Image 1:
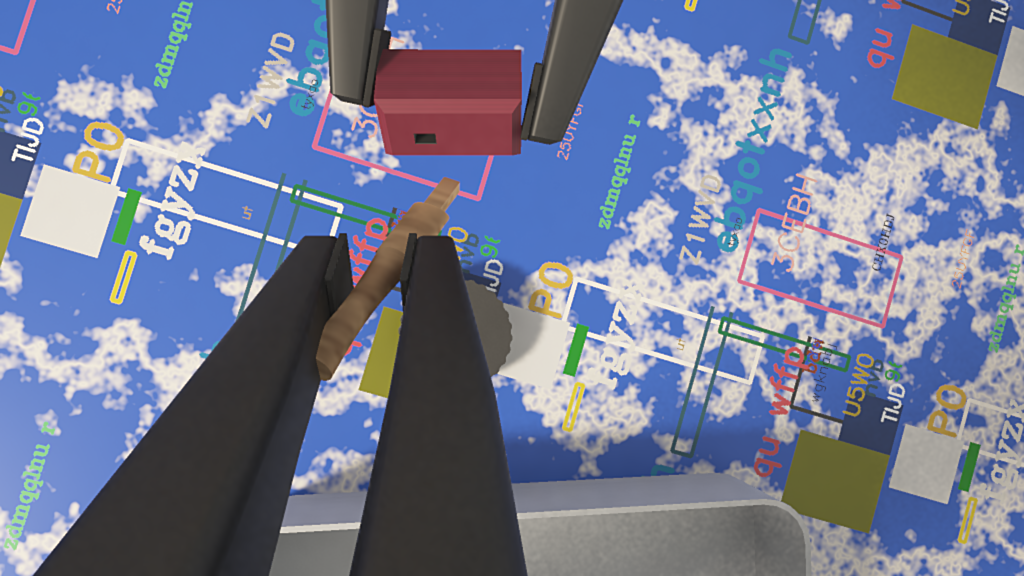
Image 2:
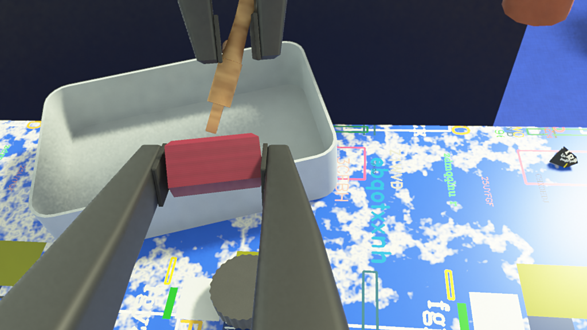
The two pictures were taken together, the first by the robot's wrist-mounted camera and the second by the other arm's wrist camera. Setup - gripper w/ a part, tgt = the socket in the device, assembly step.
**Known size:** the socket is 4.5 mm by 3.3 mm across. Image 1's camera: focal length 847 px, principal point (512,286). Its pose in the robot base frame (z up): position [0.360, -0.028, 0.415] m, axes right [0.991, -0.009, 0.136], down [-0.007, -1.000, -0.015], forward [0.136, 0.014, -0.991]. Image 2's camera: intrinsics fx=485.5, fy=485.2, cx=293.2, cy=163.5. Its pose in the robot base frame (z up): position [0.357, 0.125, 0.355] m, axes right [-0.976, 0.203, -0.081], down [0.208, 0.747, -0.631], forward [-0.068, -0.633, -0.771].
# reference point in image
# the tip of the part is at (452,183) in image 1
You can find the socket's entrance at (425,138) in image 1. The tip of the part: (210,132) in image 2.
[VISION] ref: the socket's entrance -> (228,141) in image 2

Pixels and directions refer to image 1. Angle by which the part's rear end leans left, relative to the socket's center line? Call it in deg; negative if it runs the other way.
24
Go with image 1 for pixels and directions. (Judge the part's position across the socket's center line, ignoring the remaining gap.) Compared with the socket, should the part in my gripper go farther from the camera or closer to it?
It should go closer to the camera.
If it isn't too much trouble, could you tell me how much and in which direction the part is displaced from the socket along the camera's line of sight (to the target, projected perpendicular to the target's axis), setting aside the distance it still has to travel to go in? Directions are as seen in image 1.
7 mm away from the camera
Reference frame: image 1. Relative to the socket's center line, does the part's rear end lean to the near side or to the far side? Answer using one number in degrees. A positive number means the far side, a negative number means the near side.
-15
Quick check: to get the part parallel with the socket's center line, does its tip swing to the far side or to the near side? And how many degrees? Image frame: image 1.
Near side, 15°
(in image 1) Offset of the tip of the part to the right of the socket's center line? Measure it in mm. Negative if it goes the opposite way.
6
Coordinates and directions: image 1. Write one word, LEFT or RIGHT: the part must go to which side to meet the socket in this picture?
LEFT
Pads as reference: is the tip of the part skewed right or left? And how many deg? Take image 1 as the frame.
Right, 22°
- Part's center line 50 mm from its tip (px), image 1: (335,337)
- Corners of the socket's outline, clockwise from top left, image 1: (414,133), (434,133), (436,143), (415,143)
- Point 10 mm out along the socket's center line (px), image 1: (422,176)
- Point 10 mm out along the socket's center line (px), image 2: (224,114)
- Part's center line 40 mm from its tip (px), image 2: (240,27)
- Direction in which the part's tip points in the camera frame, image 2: [-0.28, 0.96, 0.02]
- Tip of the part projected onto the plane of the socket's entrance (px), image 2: (212,149)
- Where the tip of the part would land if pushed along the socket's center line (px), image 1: (453,160)
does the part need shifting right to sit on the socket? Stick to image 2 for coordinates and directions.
yes
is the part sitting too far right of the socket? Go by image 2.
no
